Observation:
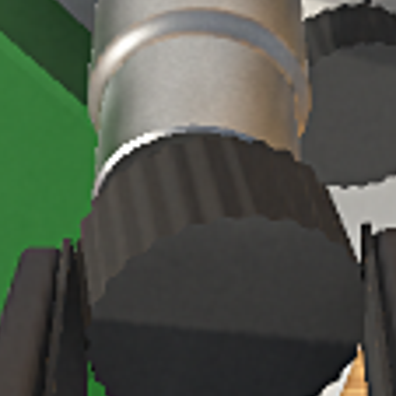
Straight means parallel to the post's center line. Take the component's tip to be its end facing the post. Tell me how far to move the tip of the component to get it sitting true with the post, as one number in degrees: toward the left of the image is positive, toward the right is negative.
-9°
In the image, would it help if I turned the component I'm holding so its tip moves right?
Yes
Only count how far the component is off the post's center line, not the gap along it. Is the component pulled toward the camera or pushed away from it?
pushed
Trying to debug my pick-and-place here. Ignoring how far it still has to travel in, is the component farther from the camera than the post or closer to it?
Farther
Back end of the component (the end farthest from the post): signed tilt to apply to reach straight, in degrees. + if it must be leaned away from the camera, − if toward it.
7°
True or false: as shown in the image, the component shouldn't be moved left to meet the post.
False
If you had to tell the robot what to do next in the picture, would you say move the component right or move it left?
I'd say move it left.
